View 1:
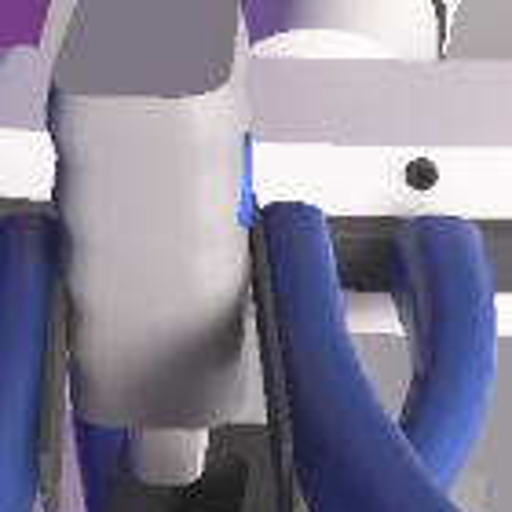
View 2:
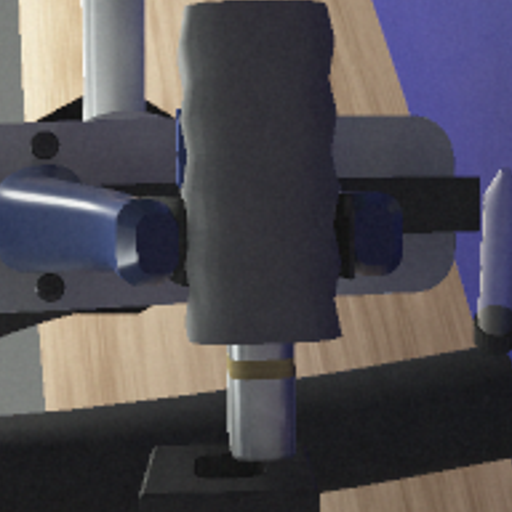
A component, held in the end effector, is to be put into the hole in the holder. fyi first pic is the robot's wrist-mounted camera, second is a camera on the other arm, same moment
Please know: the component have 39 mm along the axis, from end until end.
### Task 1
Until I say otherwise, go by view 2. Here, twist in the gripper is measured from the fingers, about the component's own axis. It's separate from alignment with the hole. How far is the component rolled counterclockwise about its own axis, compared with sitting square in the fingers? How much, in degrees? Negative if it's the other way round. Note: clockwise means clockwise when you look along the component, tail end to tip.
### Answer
-7
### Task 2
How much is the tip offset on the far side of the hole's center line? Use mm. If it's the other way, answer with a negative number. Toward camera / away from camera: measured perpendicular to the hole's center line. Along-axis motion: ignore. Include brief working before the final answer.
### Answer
View 2: tip at (262, 449), hole at (228, 465)
View 1: tip at (169, 453), hole at (205, 485)
Let g be the gap along the axis, d the offset away from view 2's camera, and s the offset to the right in view 2
s ≈ 3.1 mm
In view 2 it looks 1.3 mm out along the axis: 0.96 g + 0.26 d = 1.3
In view 1 it looks 2.8 mm out along the axis: 0.72 g - 0.69 d + 0.12 s = 2.8
Solving: g = 1.8 mm, d = -1.6 mm
So: -1.6
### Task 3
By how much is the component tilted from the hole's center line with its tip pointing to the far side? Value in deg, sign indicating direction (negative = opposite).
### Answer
0
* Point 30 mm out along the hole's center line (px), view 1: (195, 183)
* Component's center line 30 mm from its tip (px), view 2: (253, 116)
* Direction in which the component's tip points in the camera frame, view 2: [0.03, 0.99, 0.13]
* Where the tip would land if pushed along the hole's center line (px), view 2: (262, 469)
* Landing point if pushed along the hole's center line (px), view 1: (170, 469)
